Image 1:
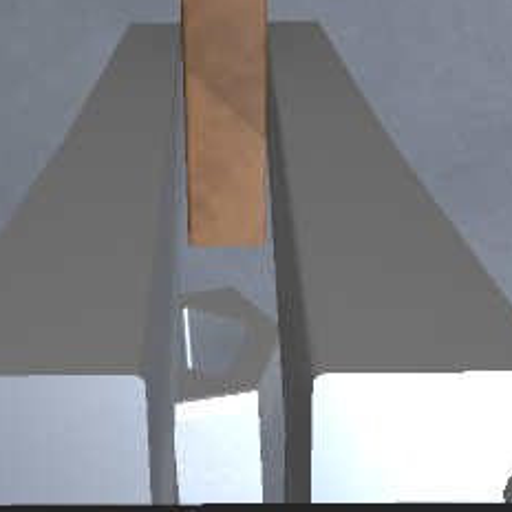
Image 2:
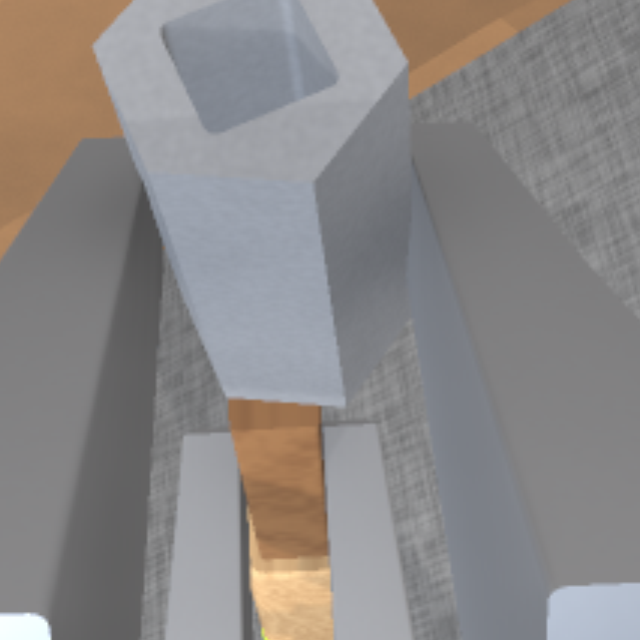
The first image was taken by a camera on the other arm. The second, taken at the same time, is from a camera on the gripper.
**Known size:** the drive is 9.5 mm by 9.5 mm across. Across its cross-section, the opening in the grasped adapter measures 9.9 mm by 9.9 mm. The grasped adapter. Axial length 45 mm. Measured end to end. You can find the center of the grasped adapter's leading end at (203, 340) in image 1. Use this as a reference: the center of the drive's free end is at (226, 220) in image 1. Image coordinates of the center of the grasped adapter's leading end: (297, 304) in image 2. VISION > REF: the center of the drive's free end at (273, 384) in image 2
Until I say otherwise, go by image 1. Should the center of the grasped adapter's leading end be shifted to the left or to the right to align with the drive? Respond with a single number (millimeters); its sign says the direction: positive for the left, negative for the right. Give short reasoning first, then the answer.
Leading end at (203, 340), drive at (226, 220)
Gap along the axis ≈ 20.1 mm
Pushed straight on, it lands at (200, 219)
Its miss has a component of 26.8 px to the left
Scale that way ≈ 7.93 px/mm
Offset = 26.8 / 7.93 = 3.4 mm
Answer: -3.4
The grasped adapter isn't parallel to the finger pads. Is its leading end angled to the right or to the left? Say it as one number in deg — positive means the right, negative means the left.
-4
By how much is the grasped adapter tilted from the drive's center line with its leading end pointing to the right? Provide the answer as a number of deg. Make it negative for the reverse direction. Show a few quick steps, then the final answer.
Leading end at (203, 340)
20 mm back along its center line: (211, 449)
If it were straight, that would be at (206, 448)
The difference has a component of 5.1 px to the right
At about 7.09 px/mm, that's 5.1 / 7.09 = 0.7 mm
Its tail end leans asin(0.7 / 20) = 2° that way, so its leading end points to the left
Answer: -2
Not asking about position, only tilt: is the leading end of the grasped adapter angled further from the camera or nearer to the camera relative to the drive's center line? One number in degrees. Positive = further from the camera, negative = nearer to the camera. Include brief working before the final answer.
Leading end at (203, 340)
20 mm back along its center line: (211, 449)
If it were straight, that would be at (206, 448)
The difference has a component of 1.2 px nearer to the camera
At about 6.01 px/mm, that's 1.2 / 6.01 = 0.2 mm
Its tail end leans asin(0.2 / 20) = 1° that way, so its leading end points further from the camera
Answer: 1
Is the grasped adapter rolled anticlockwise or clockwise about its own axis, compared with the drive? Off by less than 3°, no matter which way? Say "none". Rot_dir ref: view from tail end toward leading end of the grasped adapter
anticlockwise
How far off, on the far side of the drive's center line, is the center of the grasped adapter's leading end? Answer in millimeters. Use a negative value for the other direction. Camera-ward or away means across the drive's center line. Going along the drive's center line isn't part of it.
0.3
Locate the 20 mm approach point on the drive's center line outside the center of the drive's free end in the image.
(228, 341)
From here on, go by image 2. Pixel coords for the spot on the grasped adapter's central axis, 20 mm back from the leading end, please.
(279, 211)
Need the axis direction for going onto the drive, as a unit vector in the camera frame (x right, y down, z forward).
[0.04, 0.54, 0.84]
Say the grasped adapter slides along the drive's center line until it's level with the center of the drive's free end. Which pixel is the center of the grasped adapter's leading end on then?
(305, 380)
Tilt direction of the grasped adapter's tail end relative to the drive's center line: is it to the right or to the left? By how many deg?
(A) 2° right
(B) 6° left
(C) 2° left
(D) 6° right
C
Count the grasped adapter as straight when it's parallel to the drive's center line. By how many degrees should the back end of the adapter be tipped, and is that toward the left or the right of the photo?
2°, toward the right.
